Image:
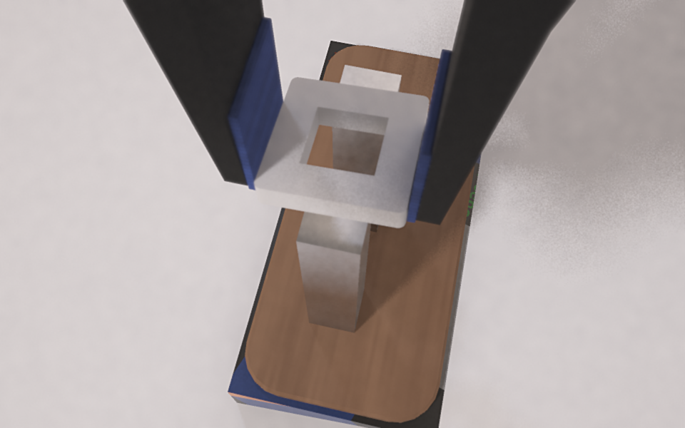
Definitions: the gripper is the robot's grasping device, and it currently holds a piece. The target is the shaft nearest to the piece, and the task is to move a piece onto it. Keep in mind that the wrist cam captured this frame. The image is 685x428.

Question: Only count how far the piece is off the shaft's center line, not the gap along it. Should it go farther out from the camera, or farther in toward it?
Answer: Farther in toward the camera, 7.5 mm.

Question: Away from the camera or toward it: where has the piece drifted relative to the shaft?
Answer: Away from it

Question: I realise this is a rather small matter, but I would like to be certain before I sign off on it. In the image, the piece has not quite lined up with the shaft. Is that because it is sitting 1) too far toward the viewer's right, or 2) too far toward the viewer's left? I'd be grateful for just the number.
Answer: 1

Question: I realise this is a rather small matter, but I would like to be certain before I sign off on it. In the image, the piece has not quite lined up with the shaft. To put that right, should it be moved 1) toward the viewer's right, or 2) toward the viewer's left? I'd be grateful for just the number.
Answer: 2

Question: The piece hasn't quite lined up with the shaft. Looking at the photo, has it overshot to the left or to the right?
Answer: It has overshot to the right.

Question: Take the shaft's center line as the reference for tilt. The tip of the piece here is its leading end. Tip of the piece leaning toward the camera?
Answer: Yes

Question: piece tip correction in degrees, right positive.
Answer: -1.5
